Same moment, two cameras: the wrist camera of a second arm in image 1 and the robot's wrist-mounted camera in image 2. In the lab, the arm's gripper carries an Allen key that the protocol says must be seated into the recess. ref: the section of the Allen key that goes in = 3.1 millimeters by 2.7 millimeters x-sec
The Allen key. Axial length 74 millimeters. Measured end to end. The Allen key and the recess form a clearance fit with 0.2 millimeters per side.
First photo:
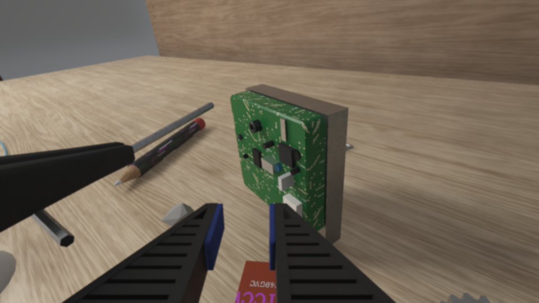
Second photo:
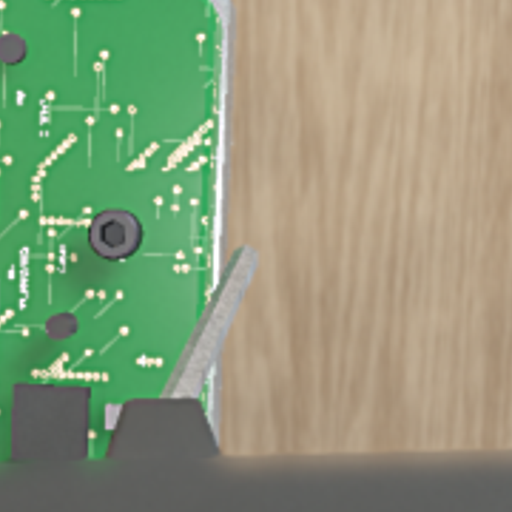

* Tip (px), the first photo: (212, 104)
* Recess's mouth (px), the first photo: (251, 127)
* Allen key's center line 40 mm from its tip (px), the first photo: (135, 148)
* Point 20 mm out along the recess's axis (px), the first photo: (217, 139)
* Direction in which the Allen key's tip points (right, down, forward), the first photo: [0.55, -0.51, 0.66]
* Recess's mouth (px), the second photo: (112, 234)
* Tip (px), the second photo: (246, 256)
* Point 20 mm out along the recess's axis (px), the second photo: (83, 234)
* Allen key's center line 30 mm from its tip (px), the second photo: (190, 373)
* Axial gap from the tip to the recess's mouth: 20.2 mm
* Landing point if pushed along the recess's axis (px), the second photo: (256, 253)
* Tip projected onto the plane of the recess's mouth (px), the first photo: (249, 94)

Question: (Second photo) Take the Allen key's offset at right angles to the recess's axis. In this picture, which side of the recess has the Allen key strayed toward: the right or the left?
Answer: It has strayed toward the right.

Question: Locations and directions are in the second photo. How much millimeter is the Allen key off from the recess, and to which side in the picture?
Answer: 18.4 mm to the right

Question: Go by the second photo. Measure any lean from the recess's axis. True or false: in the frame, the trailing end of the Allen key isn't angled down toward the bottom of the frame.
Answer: False

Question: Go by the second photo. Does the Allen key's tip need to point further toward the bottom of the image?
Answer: Yes

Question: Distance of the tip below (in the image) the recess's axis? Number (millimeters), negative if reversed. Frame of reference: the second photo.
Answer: +2.5

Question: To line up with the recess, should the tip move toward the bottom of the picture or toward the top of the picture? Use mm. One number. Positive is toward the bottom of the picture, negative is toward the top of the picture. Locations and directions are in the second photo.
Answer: -2.5

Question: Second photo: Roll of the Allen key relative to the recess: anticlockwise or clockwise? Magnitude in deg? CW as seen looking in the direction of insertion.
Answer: Can't tell exactly from this view: probably between 14 degrees clockwise and 14 degrees anticlockwise. I'd look again from closer, or from another side.

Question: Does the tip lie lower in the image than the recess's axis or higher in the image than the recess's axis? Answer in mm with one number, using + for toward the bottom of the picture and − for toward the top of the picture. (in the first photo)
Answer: -16.5

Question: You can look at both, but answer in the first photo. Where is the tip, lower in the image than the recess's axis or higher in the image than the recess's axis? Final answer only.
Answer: Higher
